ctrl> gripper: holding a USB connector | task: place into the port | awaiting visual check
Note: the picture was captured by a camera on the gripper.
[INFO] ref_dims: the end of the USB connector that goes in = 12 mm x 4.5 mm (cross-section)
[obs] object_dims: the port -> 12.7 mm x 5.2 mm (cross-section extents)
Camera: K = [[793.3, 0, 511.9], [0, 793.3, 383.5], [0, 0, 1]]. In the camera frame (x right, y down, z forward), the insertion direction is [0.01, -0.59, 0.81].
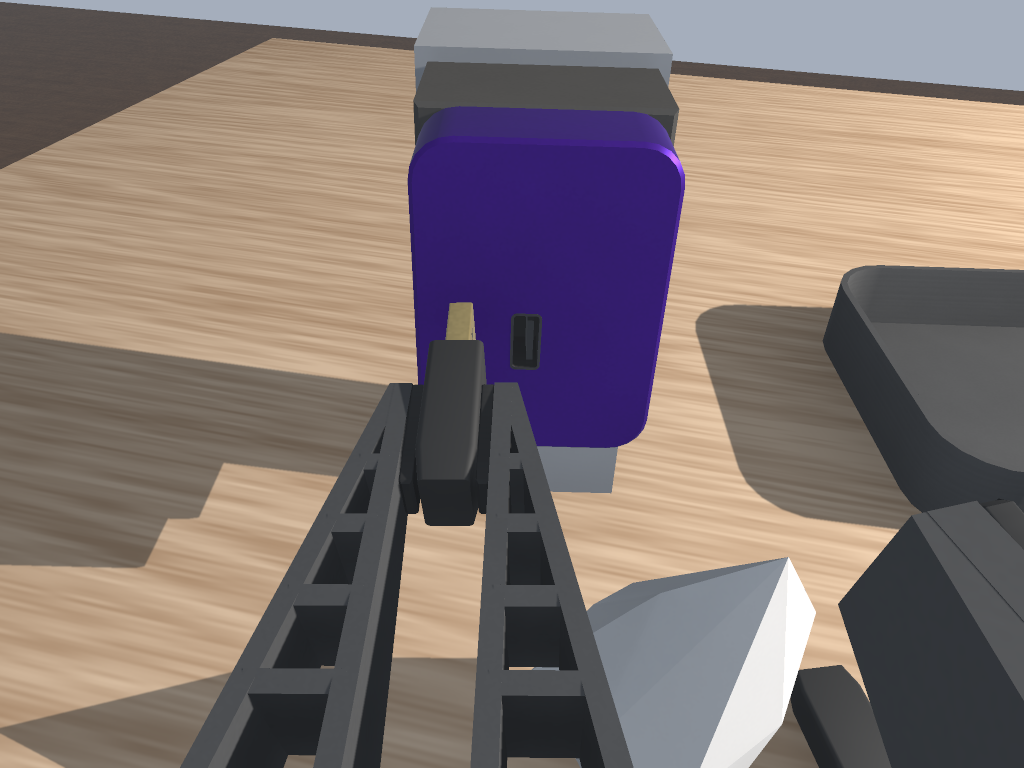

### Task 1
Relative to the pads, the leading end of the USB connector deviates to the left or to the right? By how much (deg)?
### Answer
0 degrees
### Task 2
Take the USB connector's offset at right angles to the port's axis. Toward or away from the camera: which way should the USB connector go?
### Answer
Away from the camera
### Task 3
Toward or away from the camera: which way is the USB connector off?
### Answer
Toward the camera
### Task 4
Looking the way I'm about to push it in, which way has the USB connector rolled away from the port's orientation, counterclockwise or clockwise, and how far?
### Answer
Counterclockwise, 3°.
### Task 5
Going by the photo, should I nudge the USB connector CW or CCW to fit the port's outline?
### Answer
Nudge it 3° CW.
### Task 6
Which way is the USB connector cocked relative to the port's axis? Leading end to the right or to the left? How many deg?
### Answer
0 degrees
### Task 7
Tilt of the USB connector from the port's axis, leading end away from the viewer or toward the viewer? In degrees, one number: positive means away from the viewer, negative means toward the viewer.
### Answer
-10
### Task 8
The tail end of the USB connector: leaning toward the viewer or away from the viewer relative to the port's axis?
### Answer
away
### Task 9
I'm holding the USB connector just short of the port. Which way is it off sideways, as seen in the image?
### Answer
Left.
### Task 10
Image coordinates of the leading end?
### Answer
[463, 325]
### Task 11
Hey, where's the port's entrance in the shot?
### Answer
[525, 342]
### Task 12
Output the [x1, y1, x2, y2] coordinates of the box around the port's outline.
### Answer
[512, 315, 539, 367]
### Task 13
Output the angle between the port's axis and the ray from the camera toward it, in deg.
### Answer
33
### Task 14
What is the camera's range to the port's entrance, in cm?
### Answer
16.5 cm
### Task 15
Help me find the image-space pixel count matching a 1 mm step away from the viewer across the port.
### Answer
4.0
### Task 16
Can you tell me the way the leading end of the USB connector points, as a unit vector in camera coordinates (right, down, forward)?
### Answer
[0.02, -0.72, 0.69]
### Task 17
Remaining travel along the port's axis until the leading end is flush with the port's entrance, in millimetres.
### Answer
4 mm
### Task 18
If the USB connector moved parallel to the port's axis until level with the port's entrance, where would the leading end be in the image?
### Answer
[464, 313]
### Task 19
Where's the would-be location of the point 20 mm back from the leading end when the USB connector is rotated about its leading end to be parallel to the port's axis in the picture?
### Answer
[456, 384]
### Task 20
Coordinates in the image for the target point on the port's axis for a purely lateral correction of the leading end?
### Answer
[525, 353]
